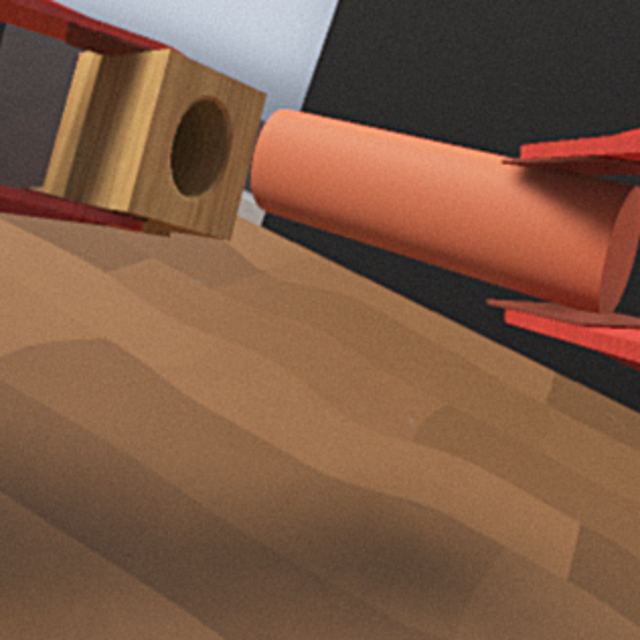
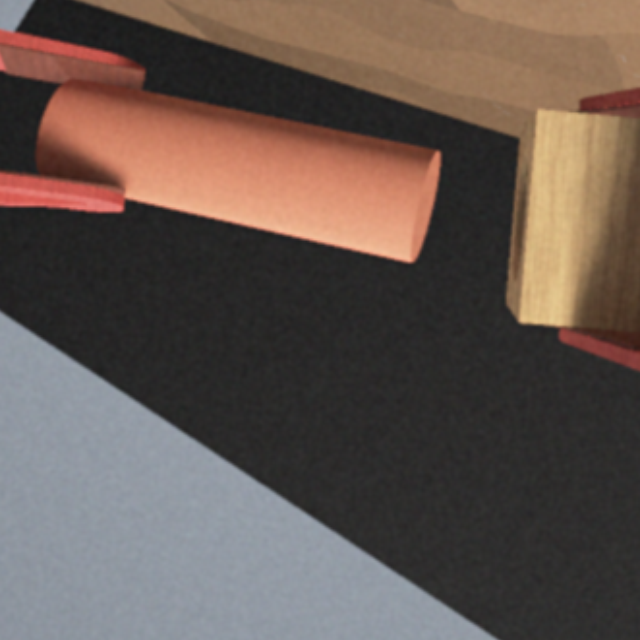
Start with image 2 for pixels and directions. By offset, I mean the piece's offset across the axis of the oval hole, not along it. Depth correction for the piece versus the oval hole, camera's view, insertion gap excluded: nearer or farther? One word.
nearer
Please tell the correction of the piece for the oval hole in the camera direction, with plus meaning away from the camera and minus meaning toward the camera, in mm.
-8 mm
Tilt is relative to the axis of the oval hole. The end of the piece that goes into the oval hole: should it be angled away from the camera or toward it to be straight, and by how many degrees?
Away from the camera, 11°
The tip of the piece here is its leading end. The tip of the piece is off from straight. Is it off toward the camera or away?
toward
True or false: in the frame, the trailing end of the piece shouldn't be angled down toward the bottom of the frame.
False
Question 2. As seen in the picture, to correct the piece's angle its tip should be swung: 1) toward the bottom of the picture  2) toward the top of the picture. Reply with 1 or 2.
2
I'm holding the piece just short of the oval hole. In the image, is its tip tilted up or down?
Down
